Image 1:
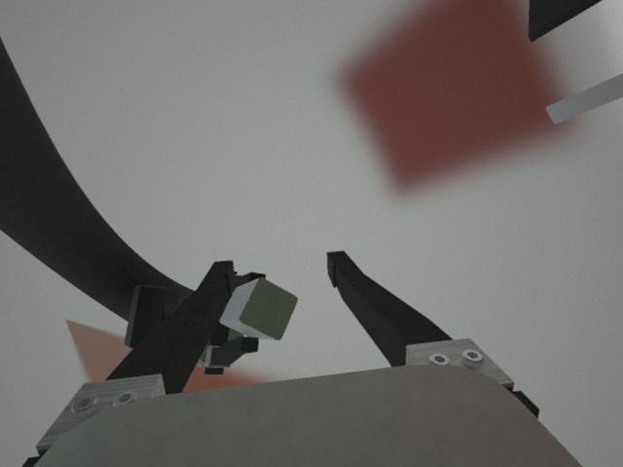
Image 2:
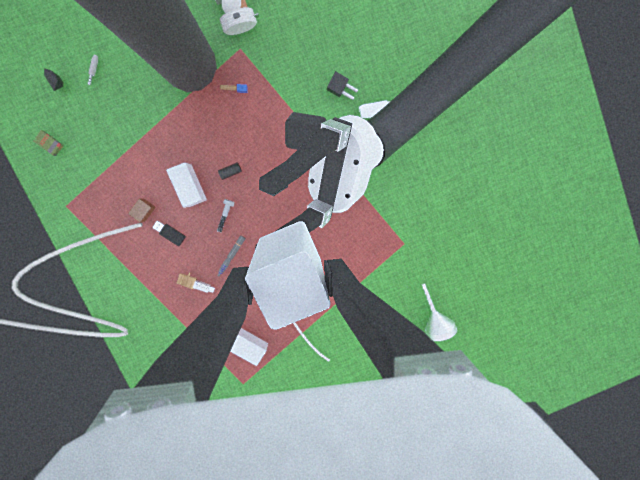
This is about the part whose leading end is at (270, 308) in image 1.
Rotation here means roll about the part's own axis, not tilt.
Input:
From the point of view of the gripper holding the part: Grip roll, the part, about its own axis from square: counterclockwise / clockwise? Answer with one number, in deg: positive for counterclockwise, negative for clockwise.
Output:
+20

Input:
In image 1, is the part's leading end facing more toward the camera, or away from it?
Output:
toward

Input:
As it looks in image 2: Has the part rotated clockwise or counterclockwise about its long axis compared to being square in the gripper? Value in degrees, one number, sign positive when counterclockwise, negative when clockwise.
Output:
+20
